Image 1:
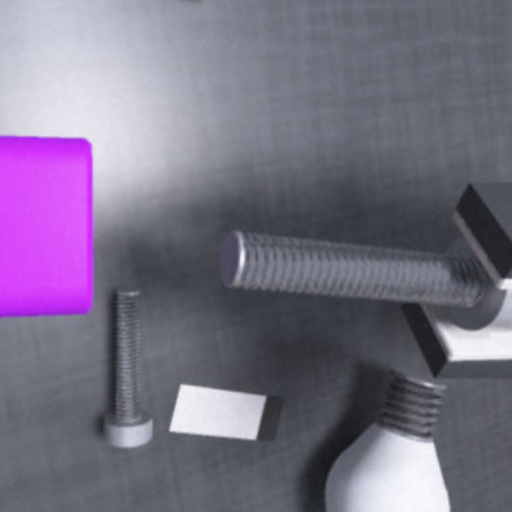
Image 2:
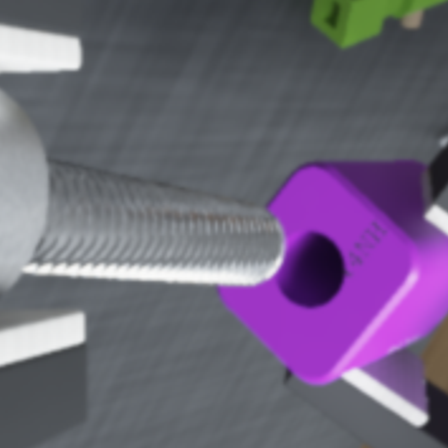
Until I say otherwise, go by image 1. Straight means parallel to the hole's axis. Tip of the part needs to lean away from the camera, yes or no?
Yes
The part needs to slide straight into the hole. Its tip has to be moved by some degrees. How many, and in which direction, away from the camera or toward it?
5 degrees, away from the camera.
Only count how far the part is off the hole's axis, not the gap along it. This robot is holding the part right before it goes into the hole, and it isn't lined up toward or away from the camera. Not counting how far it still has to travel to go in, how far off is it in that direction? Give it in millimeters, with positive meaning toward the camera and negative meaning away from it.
-2 mm
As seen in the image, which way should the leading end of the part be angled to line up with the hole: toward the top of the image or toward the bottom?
bottom
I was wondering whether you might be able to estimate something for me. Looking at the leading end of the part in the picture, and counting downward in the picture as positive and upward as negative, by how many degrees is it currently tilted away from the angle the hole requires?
-6°
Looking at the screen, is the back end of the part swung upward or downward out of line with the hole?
downward
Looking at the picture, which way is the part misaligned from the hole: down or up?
Down
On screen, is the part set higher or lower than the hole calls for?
lower
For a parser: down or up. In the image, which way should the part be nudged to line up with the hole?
up
